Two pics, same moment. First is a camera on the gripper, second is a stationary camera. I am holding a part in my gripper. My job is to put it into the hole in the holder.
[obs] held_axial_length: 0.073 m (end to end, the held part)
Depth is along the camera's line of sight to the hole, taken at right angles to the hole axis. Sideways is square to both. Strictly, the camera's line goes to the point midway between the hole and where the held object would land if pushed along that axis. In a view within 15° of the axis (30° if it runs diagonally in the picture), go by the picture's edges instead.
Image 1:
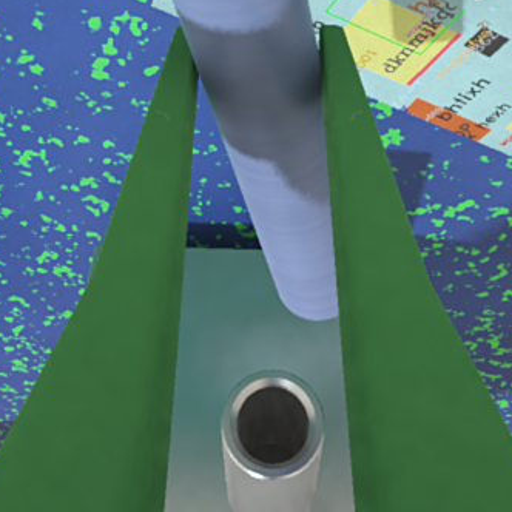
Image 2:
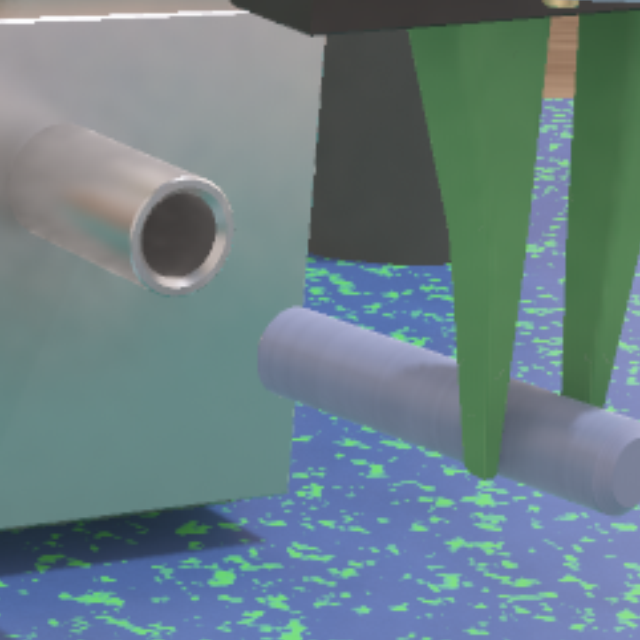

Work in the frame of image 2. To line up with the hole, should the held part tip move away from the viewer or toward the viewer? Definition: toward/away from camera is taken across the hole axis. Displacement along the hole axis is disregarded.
away

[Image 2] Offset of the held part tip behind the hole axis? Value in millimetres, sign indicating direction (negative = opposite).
-4

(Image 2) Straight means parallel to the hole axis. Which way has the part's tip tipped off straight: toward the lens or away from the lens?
Toward the lens, by 10°.

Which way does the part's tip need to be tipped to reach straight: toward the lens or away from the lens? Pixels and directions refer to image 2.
Away from the lens, by 10°.

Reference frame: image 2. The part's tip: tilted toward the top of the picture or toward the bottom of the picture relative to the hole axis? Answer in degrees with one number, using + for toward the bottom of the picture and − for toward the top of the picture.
+5
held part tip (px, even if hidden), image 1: (321, 285)
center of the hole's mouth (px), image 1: (272, 421)
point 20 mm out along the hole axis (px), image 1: (274, 380)
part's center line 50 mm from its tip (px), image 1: (264, 81)
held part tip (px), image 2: (280, 347)
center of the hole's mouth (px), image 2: (183, 237)
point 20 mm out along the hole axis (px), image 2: (247, 266)
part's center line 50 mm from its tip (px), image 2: (515, 430)
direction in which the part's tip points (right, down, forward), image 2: [-0.69, -0.18, 0.70]
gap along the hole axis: 43 mm
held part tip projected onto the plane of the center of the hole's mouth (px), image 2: (142, 280)
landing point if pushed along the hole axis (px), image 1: (309, 387)

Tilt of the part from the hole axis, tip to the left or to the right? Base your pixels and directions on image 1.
right

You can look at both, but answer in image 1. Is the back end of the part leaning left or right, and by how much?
Left, 11°

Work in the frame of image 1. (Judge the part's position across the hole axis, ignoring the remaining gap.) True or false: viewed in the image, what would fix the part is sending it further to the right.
False
